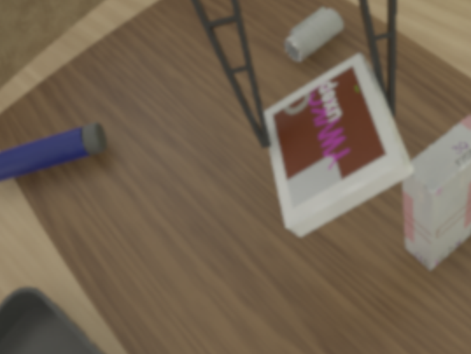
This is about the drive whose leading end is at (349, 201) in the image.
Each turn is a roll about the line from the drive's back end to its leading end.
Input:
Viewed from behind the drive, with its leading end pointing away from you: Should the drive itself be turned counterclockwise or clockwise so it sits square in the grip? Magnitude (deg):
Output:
Counterclockwise, 22.8°
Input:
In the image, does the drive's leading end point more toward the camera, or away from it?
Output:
Toward
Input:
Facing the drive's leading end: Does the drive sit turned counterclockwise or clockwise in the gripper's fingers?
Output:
Counterclockwise
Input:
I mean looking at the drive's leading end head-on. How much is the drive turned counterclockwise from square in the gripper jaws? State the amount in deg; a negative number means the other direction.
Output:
22.8
